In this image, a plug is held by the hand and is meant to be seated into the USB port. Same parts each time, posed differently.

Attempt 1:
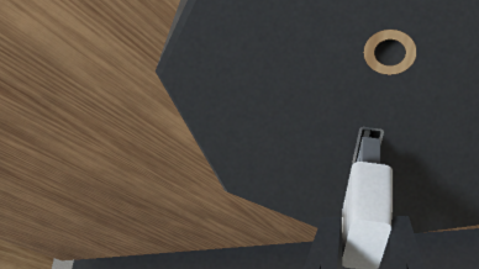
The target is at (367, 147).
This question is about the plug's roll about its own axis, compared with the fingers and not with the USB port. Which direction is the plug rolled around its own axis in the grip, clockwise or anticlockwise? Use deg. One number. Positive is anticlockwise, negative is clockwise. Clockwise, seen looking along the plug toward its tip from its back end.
-12
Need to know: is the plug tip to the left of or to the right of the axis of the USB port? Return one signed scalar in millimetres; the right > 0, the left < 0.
0.0
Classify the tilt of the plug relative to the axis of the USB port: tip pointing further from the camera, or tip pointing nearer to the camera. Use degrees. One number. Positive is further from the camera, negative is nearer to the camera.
0
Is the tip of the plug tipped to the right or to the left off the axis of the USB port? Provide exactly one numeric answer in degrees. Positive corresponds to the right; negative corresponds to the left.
0
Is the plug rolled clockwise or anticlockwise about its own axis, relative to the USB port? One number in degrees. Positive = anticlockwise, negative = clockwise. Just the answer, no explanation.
0
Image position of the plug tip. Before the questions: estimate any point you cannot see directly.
(367, 154)

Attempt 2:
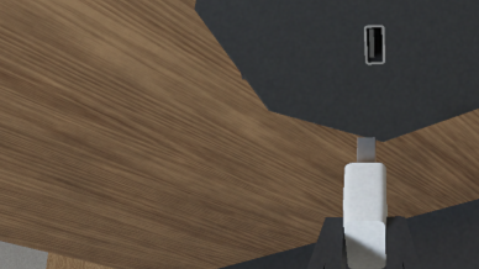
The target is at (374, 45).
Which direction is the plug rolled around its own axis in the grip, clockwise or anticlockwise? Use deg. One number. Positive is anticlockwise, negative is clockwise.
0
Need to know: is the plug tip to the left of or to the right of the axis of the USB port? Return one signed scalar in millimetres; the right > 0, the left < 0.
-3.0
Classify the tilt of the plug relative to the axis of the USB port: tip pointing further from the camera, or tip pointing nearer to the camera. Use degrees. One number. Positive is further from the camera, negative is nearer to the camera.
-1
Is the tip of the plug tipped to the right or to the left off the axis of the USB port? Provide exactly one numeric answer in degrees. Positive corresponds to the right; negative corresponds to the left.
2
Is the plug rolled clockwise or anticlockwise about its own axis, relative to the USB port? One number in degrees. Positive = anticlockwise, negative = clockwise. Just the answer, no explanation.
0
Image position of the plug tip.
(367, 154)

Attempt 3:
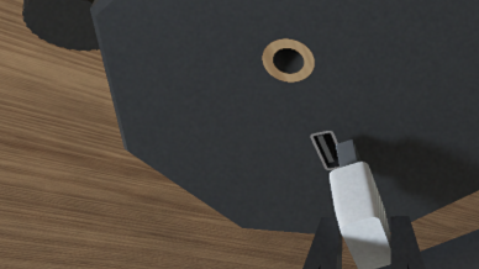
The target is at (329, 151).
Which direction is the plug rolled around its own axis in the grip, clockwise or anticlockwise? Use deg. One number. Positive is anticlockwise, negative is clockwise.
13
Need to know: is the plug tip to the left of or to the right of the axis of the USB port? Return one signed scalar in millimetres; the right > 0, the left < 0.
5.6
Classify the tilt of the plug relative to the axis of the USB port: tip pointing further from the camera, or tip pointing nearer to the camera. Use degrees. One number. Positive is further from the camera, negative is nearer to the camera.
4
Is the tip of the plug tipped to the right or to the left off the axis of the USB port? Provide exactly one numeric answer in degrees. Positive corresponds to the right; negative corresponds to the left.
-9
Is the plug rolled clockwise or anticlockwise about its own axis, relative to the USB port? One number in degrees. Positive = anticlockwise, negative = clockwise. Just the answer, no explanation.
-1
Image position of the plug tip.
(350, 158)

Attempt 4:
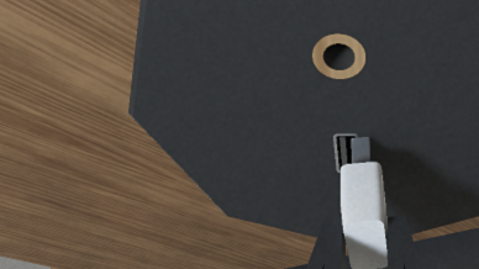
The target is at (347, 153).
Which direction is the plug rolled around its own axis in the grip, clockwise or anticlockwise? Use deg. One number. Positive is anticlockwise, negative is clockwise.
3
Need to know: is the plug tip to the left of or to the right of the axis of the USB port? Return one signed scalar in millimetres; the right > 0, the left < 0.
4.0
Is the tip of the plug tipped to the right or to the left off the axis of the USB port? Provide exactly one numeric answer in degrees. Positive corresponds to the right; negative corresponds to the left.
-3
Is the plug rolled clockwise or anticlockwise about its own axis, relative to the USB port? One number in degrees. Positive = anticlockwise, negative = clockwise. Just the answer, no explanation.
4
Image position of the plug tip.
(362, 154)

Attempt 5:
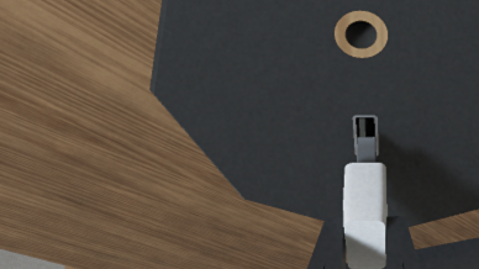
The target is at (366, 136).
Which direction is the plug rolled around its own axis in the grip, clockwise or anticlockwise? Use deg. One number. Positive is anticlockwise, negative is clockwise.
0
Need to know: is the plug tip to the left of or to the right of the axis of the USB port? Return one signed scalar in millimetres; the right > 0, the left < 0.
0.6
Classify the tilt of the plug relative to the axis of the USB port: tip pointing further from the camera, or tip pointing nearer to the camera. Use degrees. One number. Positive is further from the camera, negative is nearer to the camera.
-1
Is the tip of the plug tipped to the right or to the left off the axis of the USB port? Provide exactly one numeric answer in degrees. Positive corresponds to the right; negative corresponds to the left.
-2
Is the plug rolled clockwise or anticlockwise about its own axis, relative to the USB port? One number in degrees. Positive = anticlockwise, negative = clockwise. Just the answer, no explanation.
0
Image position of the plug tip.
(367, 154)

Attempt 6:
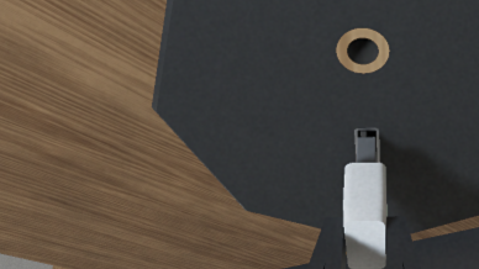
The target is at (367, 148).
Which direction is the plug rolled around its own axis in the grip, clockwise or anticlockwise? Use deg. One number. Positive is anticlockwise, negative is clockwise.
0
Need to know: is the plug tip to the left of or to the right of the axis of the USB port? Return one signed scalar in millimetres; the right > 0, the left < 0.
0.0
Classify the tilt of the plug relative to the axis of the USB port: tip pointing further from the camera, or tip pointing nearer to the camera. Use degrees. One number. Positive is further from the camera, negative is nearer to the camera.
0
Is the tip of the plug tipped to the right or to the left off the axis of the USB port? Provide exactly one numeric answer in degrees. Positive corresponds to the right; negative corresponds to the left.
0
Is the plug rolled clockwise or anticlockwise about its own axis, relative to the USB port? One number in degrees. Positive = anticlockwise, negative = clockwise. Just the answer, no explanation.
0
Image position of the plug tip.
(367, 154)

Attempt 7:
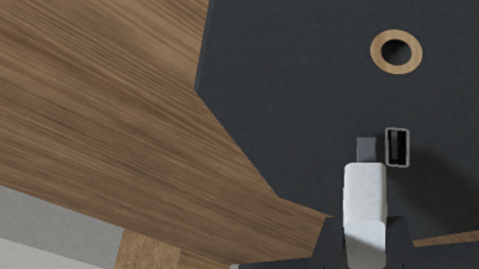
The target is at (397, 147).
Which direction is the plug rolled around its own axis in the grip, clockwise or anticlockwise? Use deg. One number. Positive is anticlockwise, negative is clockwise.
0
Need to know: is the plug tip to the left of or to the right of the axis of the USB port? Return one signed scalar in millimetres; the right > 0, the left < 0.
-7.1
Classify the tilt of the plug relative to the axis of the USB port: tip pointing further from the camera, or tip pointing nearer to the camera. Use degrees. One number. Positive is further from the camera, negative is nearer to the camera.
2
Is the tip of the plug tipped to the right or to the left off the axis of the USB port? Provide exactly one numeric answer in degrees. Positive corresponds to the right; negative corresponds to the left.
-8
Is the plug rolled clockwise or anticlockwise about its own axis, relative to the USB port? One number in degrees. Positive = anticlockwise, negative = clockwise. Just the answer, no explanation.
0
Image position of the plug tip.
(367, 154)

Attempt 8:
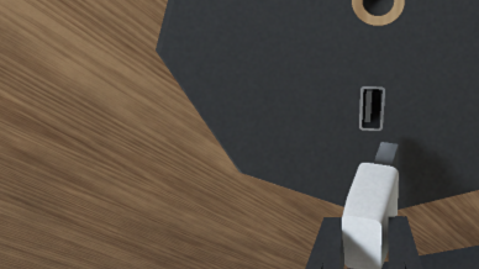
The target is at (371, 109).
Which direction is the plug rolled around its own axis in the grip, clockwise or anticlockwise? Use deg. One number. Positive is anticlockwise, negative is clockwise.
-1
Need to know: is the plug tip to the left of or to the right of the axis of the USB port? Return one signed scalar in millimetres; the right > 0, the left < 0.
4.4
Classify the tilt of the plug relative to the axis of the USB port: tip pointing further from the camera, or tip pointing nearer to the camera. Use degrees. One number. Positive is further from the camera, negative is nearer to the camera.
1
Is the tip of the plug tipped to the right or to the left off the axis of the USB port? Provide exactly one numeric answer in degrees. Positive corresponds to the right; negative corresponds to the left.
13
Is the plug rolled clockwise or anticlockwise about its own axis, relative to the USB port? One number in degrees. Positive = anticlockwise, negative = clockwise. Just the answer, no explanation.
3
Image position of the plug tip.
(389, 161)
